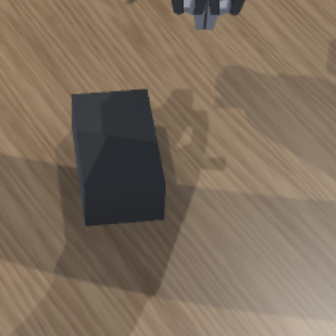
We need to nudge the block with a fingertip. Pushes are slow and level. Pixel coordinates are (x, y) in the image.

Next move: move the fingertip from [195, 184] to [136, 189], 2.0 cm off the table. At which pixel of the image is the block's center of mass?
[116, 155]

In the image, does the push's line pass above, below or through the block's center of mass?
Below it

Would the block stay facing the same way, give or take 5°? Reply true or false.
false
